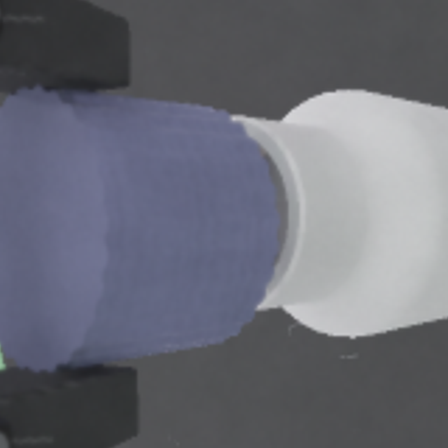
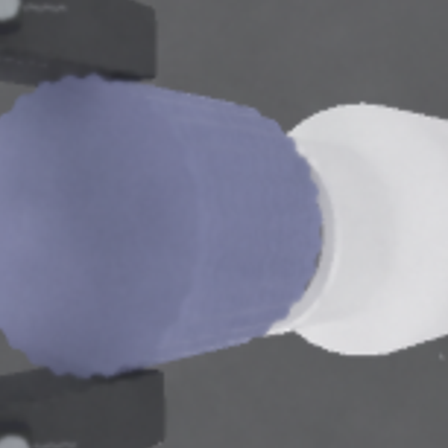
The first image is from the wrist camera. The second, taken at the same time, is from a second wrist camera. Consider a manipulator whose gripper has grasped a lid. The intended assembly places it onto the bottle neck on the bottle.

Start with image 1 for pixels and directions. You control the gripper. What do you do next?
Swing the lid's rear end 4° towards the camera, pivoting on its leading end. Shift the lid 2 mm up in the image and 1 mm away from the camera. Then slide it straight on.
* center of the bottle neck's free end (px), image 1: (228, 214)
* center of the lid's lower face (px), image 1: (199, 225)
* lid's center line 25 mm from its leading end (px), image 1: (47, 229)
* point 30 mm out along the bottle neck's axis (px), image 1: (67, 215)
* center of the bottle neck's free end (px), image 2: (253, 234)
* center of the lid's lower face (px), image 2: (215, 224)
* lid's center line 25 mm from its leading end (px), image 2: (91, 226)
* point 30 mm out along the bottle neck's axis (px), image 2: (104, 240)
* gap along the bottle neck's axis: 8 mm
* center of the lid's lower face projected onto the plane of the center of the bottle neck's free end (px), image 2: (247, 223)
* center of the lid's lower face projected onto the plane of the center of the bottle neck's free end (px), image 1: (233, 225)
